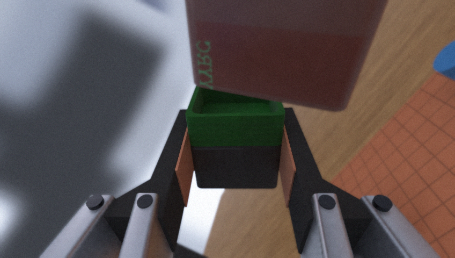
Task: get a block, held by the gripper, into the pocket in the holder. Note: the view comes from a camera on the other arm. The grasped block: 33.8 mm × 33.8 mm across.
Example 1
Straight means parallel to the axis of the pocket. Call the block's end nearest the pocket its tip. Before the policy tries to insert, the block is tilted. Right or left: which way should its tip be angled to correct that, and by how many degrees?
Right, 2 degrees
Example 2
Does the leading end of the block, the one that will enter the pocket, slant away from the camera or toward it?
away
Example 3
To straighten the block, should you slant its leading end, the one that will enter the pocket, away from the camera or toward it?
toward
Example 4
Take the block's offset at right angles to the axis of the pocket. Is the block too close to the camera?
Yes.
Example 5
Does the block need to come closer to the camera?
No.
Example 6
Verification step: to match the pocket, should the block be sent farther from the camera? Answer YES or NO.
YES
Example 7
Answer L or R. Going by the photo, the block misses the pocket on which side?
R
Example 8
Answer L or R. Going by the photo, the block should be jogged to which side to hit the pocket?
L
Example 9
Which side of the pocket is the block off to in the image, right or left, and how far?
Right, 13.6 mm
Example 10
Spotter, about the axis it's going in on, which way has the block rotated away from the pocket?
Clockwise
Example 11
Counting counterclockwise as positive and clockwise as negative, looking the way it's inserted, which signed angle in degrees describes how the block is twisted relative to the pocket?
-18°
